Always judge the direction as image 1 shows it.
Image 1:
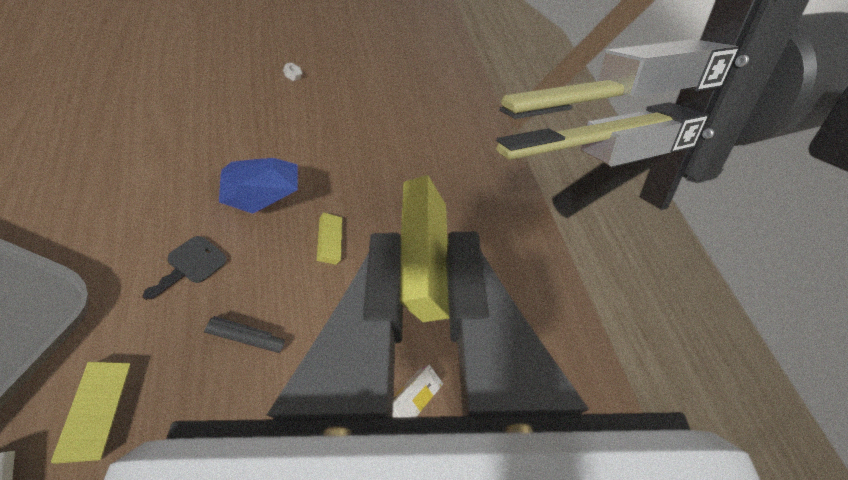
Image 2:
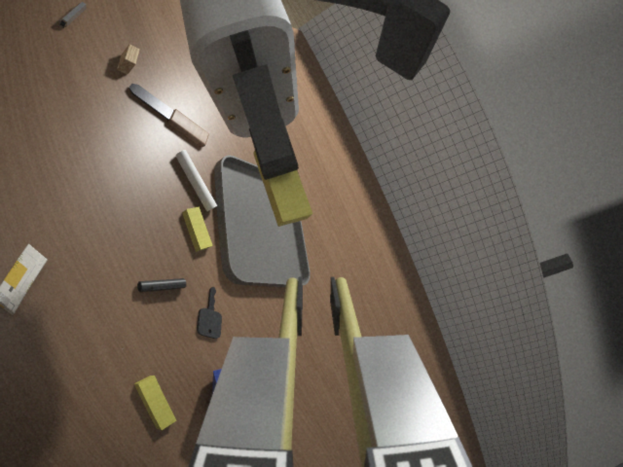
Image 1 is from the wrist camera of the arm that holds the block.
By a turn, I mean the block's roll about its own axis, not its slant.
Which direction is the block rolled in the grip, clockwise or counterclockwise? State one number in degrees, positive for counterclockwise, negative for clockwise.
22.7

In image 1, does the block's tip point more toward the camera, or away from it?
away
